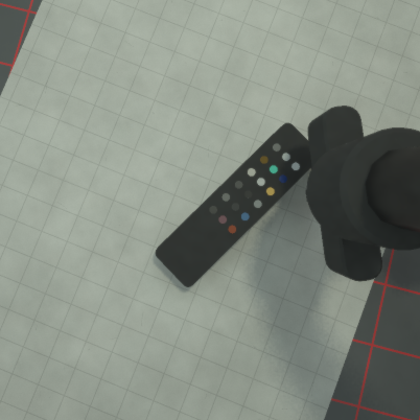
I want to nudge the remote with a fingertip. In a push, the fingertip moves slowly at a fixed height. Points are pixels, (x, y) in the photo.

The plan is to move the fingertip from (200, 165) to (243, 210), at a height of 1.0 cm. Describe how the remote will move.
It slides along with almost no turn.
